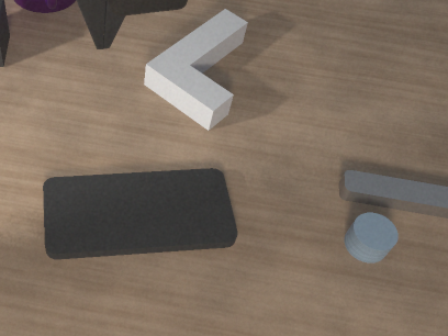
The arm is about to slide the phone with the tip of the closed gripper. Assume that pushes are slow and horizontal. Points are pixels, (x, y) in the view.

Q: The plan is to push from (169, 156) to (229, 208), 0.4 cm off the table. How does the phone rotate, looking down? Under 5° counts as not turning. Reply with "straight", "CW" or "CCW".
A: CW
